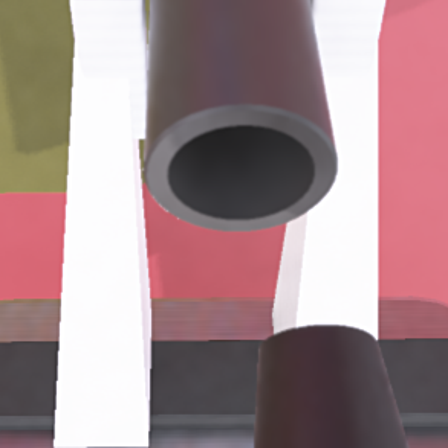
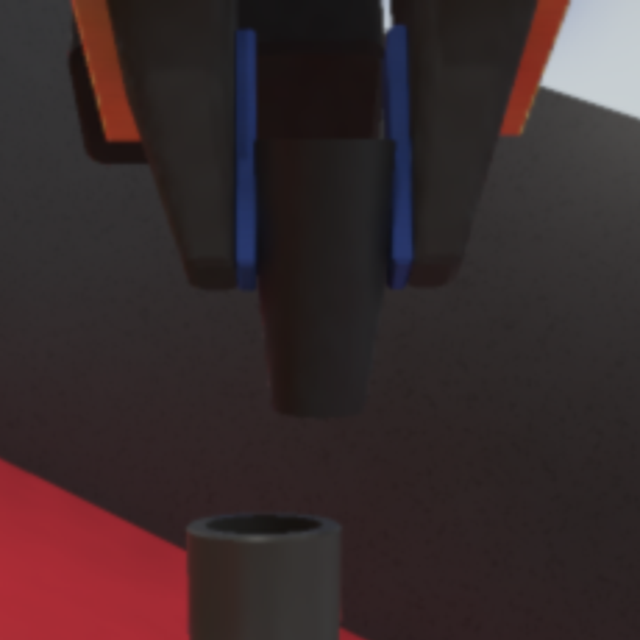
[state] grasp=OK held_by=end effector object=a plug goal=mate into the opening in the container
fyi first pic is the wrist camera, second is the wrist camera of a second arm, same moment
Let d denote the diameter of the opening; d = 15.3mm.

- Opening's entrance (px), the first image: (241, 175)
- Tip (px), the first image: (318, 348)
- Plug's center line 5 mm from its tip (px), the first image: (324, 402)
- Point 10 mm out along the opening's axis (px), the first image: (246, 258)
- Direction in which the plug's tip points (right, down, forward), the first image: [-0.01, -0.73, 0.69]
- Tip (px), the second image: (318, 408)
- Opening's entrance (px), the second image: (263, 524)
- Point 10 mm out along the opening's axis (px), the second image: (263, 447)
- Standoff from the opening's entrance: 15.3 mm
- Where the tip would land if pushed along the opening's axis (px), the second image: (317, 533)
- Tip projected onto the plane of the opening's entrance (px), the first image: (301, 216)

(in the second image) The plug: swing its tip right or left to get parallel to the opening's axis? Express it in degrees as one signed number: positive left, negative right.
-1

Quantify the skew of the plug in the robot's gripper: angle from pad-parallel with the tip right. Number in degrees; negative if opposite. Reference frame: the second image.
-1

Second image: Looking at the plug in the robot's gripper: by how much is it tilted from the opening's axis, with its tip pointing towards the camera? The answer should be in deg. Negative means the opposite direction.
-7

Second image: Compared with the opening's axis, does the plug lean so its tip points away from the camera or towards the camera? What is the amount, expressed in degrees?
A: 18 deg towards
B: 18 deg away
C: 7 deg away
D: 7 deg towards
C

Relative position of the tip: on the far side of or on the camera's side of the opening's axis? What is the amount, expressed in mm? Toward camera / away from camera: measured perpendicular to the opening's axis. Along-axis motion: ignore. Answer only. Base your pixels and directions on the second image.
Camera's side, 6.9 mm

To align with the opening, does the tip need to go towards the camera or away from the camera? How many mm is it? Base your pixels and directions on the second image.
Away, 6.9 mm

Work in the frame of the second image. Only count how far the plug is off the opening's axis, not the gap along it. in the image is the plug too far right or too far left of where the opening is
too far right

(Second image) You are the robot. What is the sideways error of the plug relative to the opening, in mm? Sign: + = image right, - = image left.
+6.9 mm
